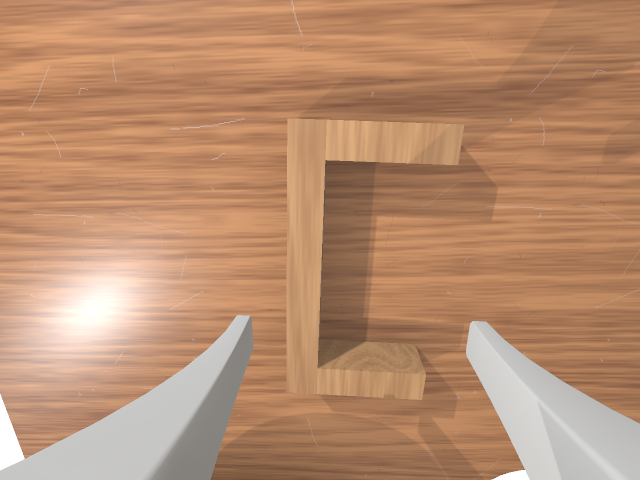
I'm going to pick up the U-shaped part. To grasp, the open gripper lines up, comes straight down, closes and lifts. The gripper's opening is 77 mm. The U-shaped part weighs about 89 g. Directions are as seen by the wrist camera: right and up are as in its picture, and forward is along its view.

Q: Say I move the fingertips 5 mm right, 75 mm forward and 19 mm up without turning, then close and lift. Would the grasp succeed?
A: Yes

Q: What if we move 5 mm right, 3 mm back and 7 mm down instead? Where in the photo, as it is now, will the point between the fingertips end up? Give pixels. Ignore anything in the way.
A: (373, 357)

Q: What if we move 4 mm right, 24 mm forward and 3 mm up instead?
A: (362, 312)

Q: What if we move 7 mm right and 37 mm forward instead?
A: (365, 312)

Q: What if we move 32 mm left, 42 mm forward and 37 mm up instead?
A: (282, 233)

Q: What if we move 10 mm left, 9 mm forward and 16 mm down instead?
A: (331, 370)

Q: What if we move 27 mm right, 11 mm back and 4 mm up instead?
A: (446, 330)

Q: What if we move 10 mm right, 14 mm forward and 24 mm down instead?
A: (380, 386)
